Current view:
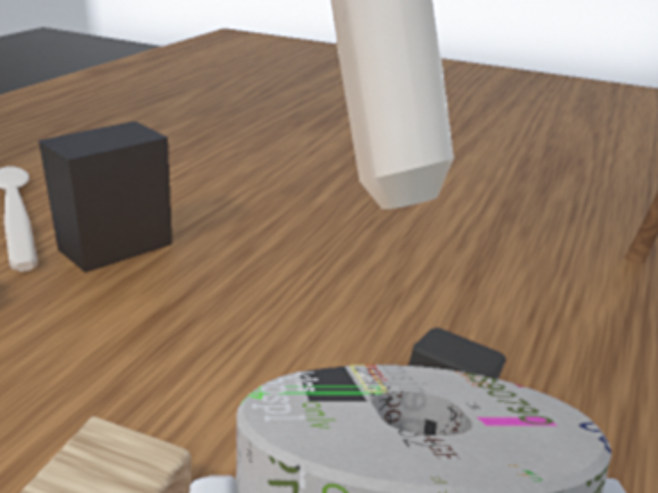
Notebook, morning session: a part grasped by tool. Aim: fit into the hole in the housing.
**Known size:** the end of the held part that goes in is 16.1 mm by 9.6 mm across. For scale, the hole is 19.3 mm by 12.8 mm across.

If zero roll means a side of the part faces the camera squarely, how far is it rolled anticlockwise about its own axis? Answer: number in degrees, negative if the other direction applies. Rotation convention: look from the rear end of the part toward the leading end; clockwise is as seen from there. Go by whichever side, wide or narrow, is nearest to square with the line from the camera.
15

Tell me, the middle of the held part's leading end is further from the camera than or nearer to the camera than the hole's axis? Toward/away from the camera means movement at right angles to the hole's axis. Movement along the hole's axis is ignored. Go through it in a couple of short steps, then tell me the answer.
Leading end at (408, 203), hole at (419, 411)
Gap along the axis ≈ 29.8 mm
Pushed straight in, it lands at (389, 422)
Its miss has a component of 13.9 px nearer to the camera
Scale that way ≈ 2.32 px/mm
Offset = 13.9 / 2.32 = 6.0 mm
So: nearer

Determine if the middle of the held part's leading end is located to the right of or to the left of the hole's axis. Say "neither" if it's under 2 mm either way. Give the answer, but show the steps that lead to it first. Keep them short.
Leading end at (408, 203), hole at (419, 411)
Gap along the axis ≈ 29.8 mm
Pushed straight in, it lands at (389, 422)
Its miss has a component of 28.6 px to the left
Scale that way ≈ 7.13 px/mm
Offset = 28.6 / 7.13 = 4.0 mm
So: left

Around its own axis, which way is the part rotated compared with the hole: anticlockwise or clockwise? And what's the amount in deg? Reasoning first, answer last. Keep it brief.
Across its leading end, its midline runs from (386, 208) to (431, 197)
Matched to the hole, that would run from (386, 208) to (431, 197)
So it's rolled about 0°
So: 0°

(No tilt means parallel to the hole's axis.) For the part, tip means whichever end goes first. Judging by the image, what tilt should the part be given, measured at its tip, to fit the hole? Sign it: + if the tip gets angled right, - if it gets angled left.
-13°

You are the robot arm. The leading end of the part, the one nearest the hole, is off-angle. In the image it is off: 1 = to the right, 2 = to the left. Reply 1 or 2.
1

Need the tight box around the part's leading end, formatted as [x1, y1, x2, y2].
[381, 197, 436, 208]

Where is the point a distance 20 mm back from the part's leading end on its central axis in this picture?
(382, 30)

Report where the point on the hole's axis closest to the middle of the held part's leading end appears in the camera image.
(440, 202)
